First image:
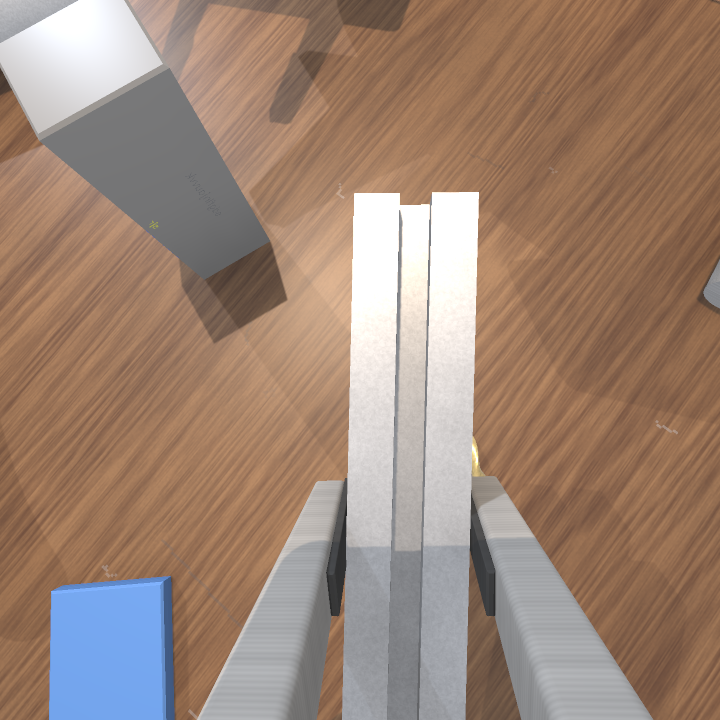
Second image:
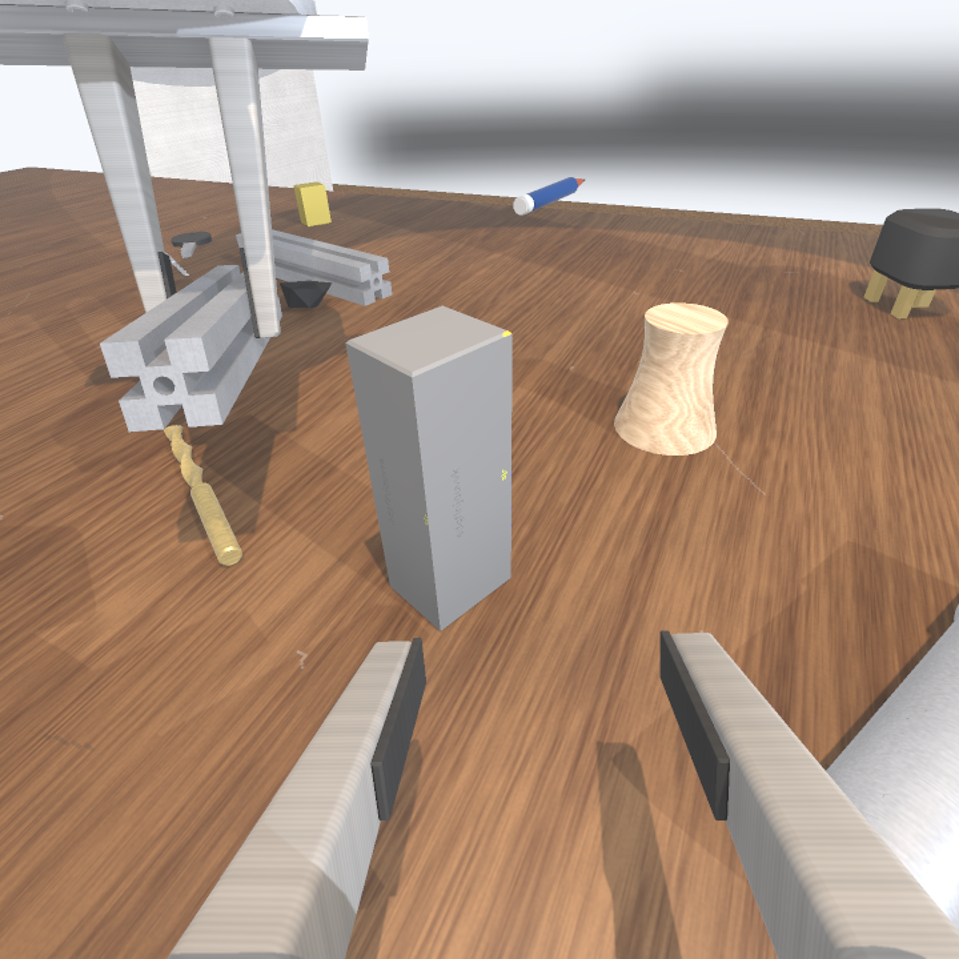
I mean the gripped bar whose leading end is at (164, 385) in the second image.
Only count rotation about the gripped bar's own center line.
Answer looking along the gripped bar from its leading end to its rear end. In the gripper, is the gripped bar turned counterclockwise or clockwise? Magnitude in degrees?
0 degrees

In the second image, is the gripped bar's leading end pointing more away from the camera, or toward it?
Toward
